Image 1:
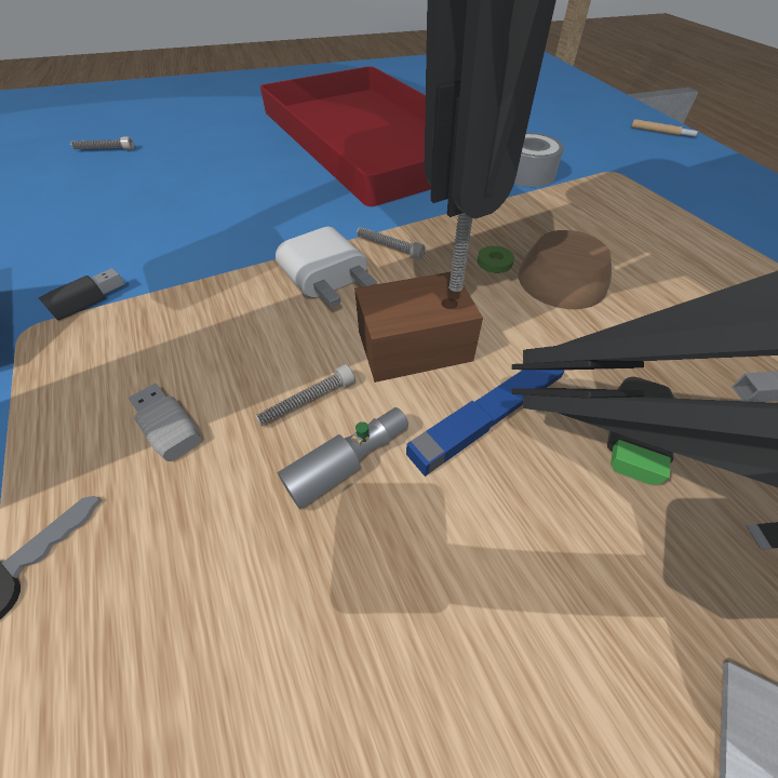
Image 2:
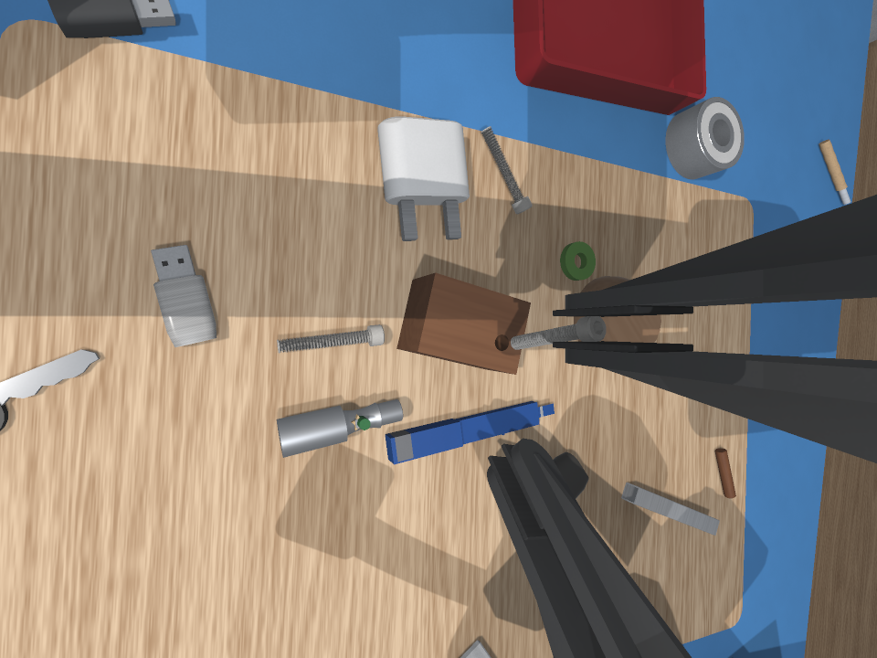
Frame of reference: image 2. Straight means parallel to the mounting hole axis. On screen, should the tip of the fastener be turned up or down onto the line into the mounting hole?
up
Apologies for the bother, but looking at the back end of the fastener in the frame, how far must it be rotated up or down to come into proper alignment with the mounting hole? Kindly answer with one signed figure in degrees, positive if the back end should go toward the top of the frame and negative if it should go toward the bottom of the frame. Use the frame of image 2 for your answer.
-9°
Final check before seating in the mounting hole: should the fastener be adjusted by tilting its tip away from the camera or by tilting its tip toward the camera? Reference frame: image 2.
It should be adjusted by tilting its tip 6° away from the camera.
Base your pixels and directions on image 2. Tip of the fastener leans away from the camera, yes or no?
No
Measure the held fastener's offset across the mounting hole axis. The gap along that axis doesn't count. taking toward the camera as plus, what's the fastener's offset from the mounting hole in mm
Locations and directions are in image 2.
-2.3 mm
